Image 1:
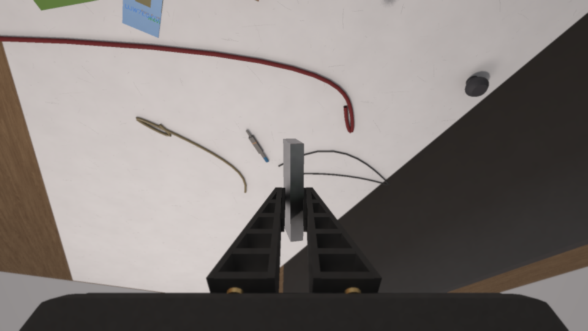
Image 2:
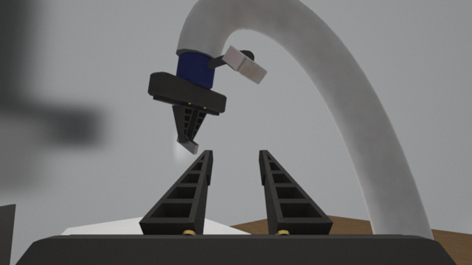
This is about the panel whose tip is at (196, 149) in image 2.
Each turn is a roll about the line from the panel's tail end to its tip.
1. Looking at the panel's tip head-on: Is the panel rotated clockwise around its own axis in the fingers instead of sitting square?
No

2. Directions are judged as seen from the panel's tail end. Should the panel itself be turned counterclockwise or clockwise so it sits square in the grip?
Counterclockwise

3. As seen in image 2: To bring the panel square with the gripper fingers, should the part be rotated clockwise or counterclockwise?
Clockwise
